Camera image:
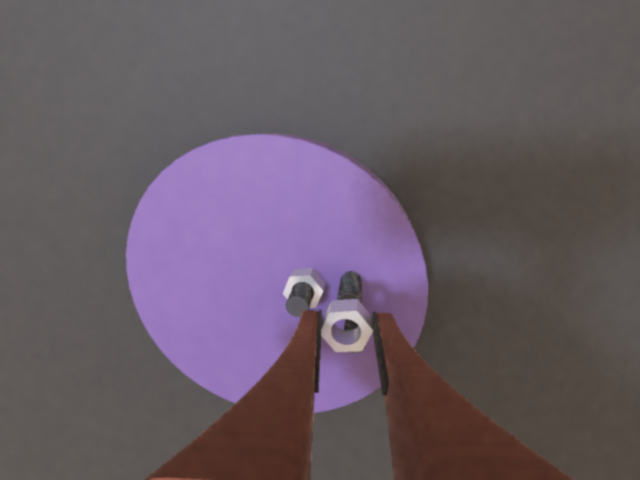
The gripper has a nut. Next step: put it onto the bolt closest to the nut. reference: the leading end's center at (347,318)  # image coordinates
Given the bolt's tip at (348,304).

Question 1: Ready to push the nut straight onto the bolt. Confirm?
Yes. It's lined up and straight, so slide it straight on.
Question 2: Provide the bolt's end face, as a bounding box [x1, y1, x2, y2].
[336, 293, 360, 314]
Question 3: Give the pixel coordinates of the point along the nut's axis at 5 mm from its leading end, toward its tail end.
(346,328)
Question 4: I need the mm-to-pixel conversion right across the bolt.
3.2
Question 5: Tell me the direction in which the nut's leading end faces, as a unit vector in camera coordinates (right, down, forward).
[0.13, -0.33, 0.94]
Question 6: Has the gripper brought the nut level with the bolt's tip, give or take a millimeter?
No
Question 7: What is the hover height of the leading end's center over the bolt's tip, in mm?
8
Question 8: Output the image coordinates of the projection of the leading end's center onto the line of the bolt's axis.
(347,318)
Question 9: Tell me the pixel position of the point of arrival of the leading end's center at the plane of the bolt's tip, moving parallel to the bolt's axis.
(348,304)
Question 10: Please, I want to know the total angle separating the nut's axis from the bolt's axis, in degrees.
0.7
